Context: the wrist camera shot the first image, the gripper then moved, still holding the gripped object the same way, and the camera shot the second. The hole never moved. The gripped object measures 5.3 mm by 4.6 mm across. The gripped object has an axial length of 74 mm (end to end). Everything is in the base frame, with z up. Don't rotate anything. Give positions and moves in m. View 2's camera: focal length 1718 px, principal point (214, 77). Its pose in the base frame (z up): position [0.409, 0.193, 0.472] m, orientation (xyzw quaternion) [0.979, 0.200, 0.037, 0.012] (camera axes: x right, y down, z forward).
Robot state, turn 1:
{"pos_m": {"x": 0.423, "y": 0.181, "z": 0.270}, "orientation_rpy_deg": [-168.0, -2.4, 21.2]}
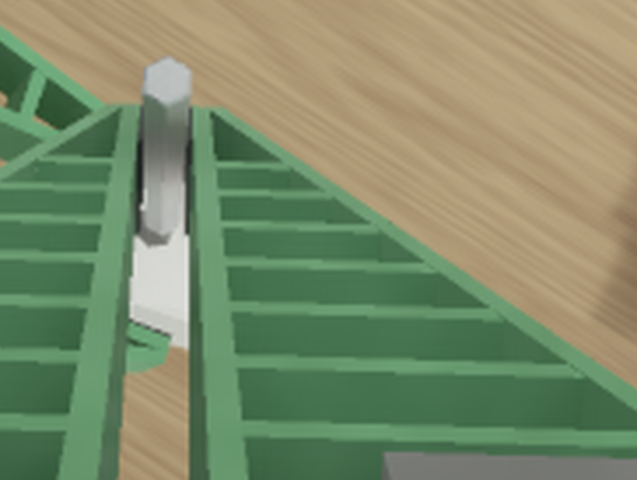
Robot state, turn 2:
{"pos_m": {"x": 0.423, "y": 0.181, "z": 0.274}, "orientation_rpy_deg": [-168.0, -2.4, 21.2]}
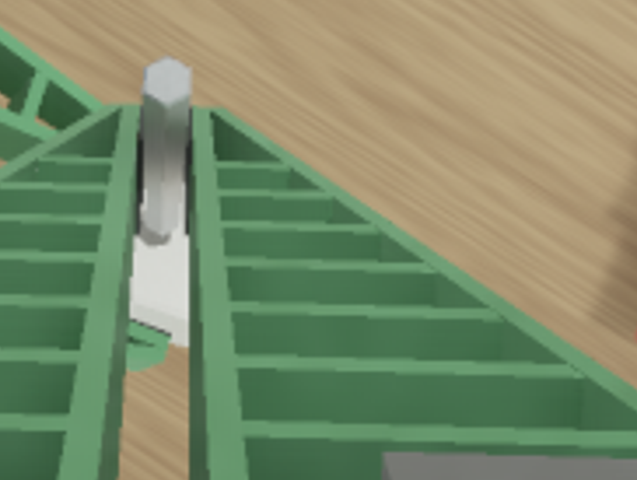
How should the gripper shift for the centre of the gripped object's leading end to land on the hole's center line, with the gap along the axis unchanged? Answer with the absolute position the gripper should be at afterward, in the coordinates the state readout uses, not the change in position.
{"x": 0.423, "y": 0.181, "z": 0.274}
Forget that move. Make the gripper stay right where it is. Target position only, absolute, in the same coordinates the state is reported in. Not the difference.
{"x": 0.423, "y": 0.181, "z": 0.274}
